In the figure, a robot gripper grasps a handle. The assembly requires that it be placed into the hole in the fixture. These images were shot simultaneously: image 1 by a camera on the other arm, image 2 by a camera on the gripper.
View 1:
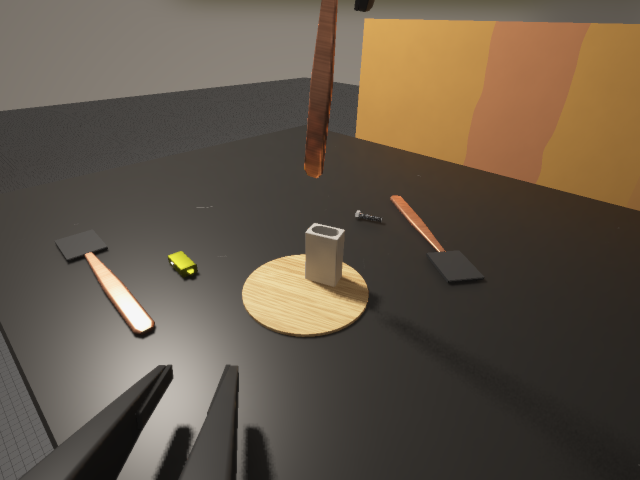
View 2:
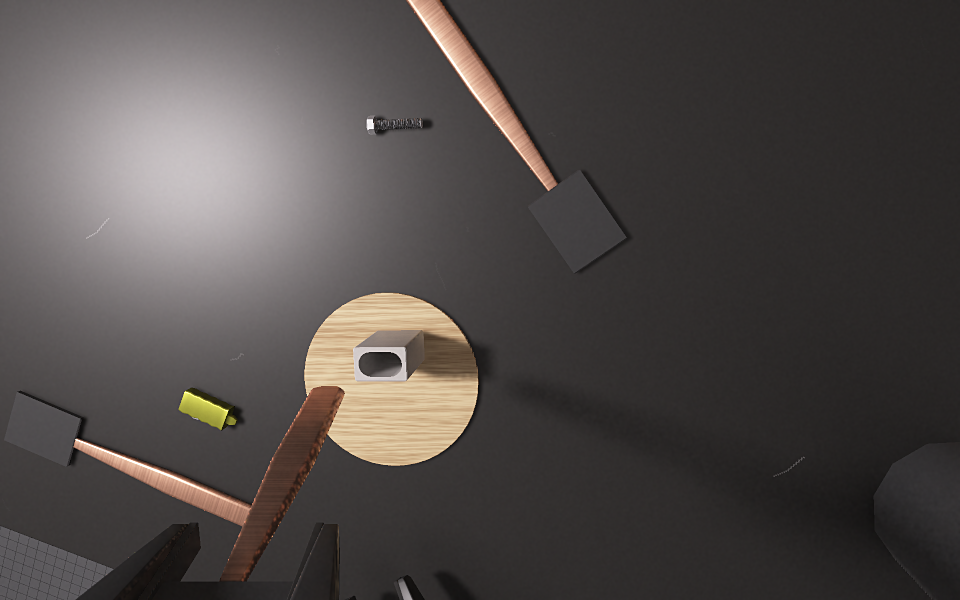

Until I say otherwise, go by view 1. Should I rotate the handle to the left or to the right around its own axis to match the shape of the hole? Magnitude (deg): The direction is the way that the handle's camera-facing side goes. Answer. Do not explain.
Right, 3°
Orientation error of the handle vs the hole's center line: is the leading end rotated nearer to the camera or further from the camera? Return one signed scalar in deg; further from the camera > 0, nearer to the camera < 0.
9
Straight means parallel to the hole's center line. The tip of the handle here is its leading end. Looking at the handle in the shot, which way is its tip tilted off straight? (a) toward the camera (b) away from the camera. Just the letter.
b
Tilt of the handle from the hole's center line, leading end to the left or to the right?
Left
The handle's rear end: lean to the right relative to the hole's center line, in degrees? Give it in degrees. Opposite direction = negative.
4
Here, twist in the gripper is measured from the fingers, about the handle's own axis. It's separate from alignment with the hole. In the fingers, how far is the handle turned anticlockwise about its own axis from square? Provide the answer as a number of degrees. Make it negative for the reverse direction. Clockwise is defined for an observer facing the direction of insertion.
0
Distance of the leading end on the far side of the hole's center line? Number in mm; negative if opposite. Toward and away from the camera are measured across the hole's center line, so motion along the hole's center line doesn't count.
4
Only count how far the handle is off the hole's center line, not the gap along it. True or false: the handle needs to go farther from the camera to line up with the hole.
False
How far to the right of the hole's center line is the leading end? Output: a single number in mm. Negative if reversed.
-10
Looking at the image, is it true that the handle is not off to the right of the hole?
Yes
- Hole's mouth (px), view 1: (325,230)
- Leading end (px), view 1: (312,175)
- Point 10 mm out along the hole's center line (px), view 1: (325,218)
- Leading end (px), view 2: (329,389)
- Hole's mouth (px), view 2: (380,364)
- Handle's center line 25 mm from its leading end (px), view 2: (316,416)
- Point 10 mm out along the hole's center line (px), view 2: (374,369)
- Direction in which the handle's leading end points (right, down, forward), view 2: [-0.01, -0.25, 0.97]
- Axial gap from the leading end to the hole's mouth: 39 mm
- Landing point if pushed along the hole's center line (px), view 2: (358,365)
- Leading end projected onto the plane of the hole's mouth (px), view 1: (311,228)
